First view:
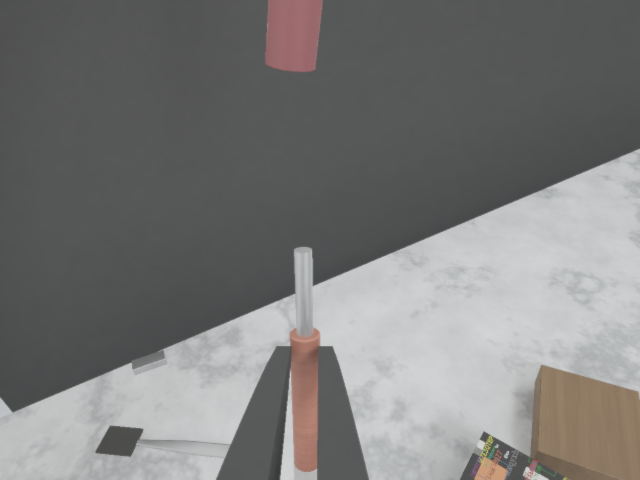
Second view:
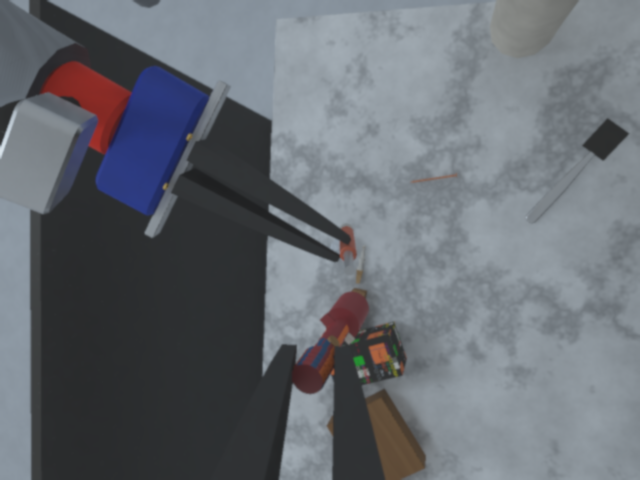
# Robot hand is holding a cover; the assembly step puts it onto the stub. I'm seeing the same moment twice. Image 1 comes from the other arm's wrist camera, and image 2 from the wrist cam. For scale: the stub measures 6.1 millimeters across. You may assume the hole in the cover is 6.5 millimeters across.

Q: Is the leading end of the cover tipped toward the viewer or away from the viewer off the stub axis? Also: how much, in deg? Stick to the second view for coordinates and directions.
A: away, 2°
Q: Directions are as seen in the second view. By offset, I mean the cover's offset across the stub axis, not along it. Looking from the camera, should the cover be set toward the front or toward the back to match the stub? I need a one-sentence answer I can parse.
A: It should be set toward the back.
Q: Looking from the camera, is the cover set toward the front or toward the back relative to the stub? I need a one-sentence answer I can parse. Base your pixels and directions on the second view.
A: It is set toward the front.
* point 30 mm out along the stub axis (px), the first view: (301, 160)
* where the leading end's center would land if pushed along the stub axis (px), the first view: (295, 251)
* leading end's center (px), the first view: (290, 66)
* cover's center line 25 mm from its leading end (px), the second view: (337, 330)
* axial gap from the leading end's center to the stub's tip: 57.6 mm
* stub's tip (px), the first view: (303, 249)
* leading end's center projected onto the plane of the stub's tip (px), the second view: (349, 265)
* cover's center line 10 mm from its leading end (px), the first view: (293, 29)
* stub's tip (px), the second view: (349, 270)
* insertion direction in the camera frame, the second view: [0.04, -0.26, 0.96]
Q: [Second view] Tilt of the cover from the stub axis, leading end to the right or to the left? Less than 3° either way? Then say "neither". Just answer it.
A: right
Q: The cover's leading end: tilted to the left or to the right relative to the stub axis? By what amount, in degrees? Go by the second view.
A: right, 16°
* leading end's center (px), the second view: (353, 306)
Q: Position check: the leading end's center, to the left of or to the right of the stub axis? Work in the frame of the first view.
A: left
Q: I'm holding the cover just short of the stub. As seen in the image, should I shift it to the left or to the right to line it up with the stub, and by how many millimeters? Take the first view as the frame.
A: To the right, 2.6 mm
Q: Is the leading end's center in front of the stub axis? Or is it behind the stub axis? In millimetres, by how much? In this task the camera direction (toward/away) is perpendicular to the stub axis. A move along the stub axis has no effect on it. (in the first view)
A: in front, 1.3 mm
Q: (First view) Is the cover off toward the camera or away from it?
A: toward
